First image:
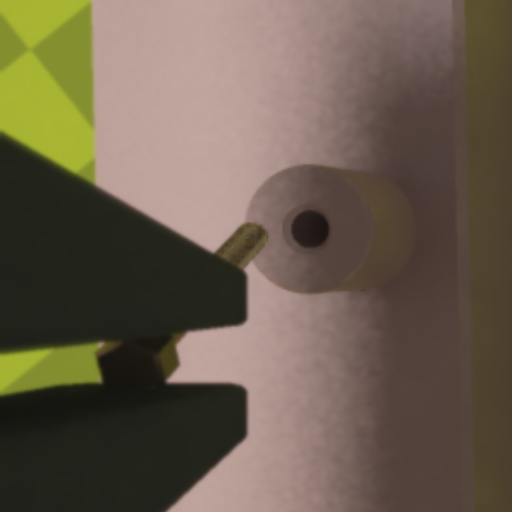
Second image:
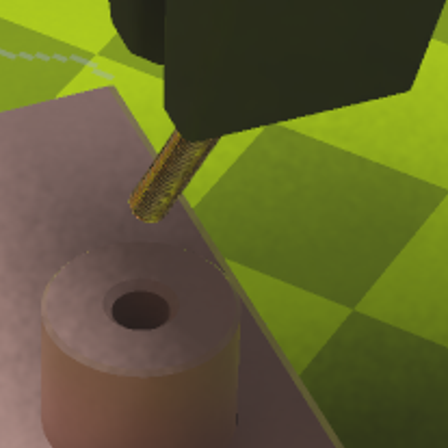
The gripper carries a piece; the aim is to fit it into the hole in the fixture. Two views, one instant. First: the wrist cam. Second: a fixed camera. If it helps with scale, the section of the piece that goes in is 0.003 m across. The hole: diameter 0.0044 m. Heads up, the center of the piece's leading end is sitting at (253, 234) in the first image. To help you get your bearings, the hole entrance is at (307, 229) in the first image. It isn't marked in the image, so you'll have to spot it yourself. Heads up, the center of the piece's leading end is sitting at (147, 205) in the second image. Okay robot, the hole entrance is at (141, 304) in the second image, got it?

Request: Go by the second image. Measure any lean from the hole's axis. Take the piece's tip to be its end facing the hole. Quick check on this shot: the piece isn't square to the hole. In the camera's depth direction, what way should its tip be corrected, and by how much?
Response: Toward the camera, 21°
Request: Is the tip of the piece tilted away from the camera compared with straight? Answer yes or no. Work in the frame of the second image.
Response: yes
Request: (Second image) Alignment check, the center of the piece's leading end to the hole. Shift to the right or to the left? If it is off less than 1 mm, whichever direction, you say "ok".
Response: ok
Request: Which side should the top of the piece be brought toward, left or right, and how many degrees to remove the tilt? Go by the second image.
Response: Left, 18°
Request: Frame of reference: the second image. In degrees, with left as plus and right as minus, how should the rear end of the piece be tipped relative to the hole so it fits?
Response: +18°
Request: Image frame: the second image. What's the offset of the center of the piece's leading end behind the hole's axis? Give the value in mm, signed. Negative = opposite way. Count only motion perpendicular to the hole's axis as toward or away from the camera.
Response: -0.6
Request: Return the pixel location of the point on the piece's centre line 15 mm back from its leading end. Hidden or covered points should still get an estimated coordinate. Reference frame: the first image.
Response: (189, 304)
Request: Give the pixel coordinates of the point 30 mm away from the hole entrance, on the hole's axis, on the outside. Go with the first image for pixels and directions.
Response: (108, 222)
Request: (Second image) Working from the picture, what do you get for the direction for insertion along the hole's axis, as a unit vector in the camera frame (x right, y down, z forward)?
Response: [-0.03, 0.71, 0.71]
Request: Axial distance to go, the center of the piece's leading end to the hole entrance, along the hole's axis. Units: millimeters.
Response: 10.2 mm
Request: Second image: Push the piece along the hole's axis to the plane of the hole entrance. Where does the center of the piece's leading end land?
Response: (145, 310)
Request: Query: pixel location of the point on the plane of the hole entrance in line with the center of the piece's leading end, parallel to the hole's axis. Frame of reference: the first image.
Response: (307, 235)
